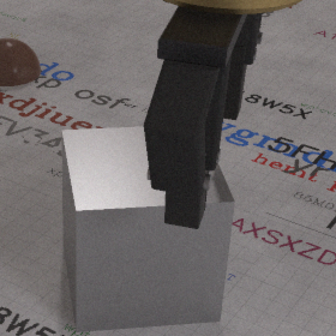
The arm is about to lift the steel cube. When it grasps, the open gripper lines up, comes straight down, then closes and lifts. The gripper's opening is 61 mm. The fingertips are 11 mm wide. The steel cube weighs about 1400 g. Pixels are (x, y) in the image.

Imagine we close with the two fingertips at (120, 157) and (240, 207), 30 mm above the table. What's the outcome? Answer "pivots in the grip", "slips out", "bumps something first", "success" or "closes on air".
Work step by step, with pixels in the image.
Way in: clear.
The fingers overlap it by 27 mm from their tips.
They meet a corner or a slope.
That's too steep for friction to hold.
Answer: slips out
